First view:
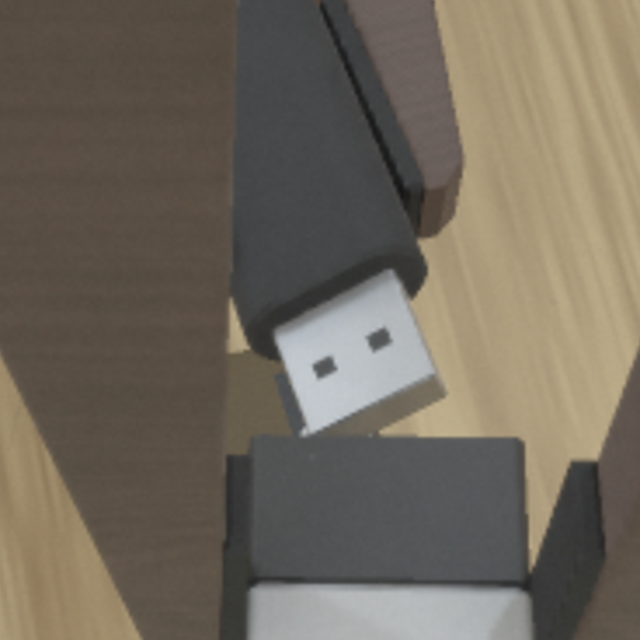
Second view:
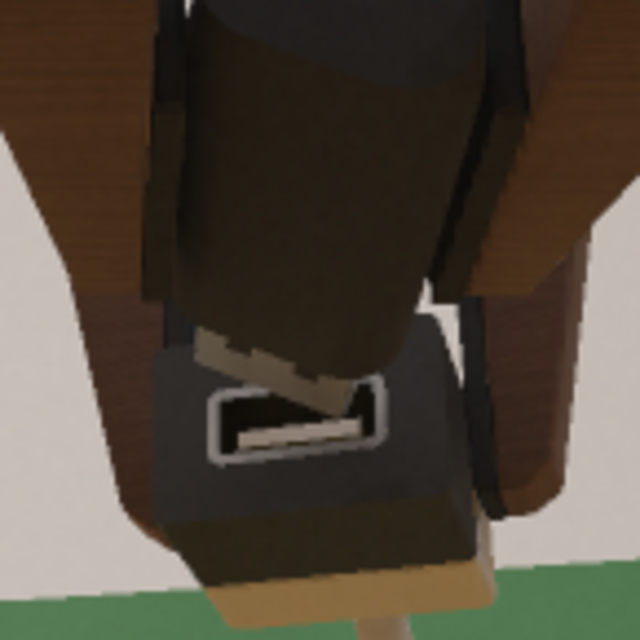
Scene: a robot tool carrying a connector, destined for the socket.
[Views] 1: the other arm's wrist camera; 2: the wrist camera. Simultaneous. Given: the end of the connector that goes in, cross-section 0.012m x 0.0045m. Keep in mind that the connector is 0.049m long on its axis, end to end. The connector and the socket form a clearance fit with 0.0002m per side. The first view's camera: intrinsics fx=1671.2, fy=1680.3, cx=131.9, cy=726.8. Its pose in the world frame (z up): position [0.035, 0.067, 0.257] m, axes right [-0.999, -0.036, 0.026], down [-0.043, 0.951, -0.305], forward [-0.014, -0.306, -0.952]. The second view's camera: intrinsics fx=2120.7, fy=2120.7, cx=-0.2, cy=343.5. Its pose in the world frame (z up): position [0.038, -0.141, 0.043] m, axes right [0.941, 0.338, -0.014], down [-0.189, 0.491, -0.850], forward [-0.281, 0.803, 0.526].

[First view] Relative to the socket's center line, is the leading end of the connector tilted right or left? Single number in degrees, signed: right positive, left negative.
17.4
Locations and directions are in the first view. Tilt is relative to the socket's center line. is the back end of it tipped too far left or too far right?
left
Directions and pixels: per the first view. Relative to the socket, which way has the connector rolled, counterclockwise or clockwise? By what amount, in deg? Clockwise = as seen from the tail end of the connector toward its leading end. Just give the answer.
clockwise, 23.6 degrees
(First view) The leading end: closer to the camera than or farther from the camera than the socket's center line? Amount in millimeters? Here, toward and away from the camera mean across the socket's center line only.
closer, 1.8 mm
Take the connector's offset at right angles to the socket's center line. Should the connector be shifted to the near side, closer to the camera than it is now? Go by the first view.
No
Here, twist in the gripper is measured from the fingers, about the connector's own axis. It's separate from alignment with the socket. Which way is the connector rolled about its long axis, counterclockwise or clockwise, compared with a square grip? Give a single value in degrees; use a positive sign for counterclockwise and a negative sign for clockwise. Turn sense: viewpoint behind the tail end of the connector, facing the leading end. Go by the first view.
-23.6
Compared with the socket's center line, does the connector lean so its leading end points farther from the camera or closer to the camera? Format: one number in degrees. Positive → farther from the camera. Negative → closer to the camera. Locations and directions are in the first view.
-2.2
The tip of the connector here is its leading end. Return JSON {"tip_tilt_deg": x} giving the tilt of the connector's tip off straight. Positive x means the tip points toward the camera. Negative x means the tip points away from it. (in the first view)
{"tip_tilt_deg": 2.2}
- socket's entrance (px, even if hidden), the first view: [377, 480]
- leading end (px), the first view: [380, 417]
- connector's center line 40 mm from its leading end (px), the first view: [249, 82]
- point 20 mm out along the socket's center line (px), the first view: [374, 284]
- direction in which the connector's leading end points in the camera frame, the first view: [0.26, 0.88, -0.40]
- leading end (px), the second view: [278, 367]
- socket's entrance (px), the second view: [295, 418]
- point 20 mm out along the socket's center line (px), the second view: [231, 292]
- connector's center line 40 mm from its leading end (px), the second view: [326, 85]
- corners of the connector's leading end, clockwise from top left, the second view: [216, 313], [363, 371], [342, 421], [193, 362]
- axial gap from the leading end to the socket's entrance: 5.2 mm
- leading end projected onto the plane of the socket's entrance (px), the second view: [293, 397]
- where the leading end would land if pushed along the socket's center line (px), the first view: [380, 470]
